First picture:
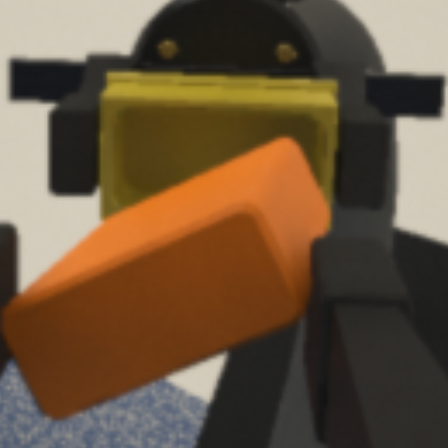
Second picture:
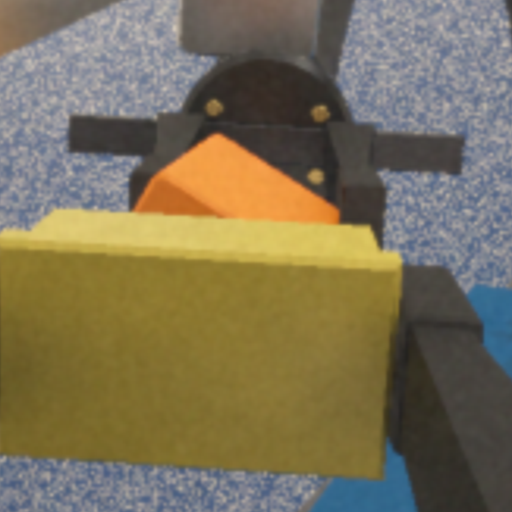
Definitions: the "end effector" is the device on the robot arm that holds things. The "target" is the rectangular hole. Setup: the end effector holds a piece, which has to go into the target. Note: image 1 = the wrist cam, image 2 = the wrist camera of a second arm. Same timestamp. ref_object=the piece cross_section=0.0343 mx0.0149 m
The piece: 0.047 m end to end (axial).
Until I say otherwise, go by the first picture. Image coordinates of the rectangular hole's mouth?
(216, 164)

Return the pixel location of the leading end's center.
(214, 220)

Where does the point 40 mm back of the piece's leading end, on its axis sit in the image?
(158, 299)

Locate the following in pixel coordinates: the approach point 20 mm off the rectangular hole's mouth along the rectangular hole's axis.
(214, 188)

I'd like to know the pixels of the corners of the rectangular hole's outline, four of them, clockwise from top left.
(112, 107), (325, 115), (319, 220), (110, 211)

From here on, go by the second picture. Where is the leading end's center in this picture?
(219, 256)

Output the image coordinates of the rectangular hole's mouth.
(208, 299)

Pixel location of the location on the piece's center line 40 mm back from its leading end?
(257, 205)

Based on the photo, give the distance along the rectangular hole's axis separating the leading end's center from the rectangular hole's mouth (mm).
31.6 mm

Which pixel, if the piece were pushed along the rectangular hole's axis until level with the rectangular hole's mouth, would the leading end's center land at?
(204, 315)

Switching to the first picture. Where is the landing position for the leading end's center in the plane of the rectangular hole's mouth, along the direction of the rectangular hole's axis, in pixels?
(218, 177)

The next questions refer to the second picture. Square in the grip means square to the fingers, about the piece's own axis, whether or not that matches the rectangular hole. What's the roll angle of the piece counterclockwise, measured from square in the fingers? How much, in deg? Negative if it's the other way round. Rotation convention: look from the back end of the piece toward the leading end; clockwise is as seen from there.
28

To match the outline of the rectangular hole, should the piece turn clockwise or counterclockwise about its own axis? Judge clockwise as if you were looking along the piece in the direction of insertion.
Clockwise

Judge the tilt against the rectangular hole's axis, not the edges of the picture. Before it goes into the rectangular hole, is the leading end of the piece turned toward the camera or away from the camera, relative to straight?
away

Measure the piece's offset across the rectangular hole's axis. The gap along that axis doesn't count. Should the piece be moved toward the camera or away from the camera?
toward the camera

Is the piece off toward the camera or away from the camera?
away from the camera

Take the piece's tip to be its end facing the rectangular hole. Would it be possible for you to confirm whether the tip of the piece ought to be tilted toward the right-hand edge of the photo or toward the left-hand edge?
It ought to be tilted toward the right-hand edge.

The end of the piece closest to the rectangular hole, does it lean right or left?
It leans left.

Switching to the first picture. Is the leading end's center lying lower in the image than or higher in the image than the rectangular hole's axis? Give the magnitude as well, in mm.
Lower, 2.5 mm

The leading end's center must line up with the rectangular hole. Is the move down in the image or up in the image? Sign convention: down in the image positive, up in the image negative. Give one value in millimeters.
-2.5
